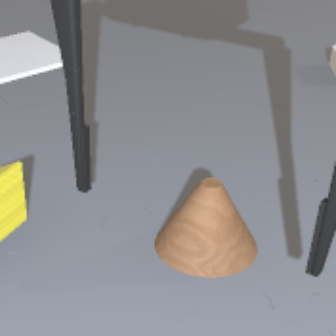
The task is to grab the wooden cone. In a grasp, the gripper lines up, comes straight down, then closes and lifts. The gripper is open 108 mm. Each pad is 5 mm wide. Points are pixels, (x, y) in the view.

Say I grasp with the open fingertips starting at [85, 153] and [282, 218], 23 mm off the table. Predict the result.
A finger catches its edge, and pushes it aside.
